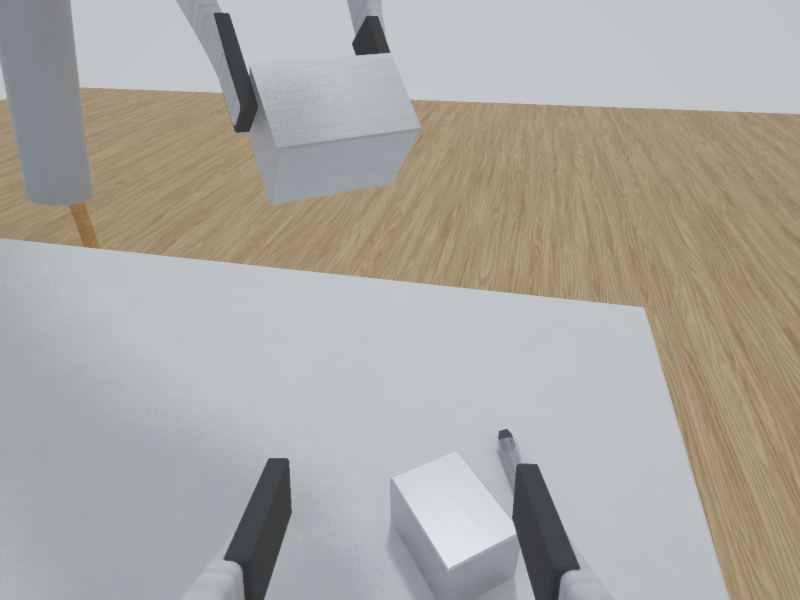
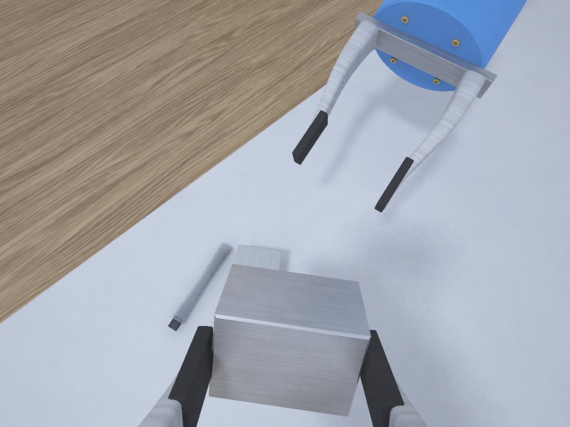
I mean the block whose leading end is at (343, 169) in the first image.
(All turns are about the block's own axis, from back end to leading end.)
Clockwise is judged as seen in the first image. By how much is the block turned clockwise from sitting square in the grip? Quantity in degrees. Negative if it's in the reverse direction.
-6.9
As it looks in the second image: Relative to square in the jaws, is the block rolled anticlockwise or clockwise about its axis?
clockwise
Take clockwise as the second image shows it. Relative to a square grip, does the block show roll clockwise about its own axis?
yes
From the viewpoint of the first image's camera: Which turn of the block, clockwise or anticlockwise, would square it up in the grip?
clockwise
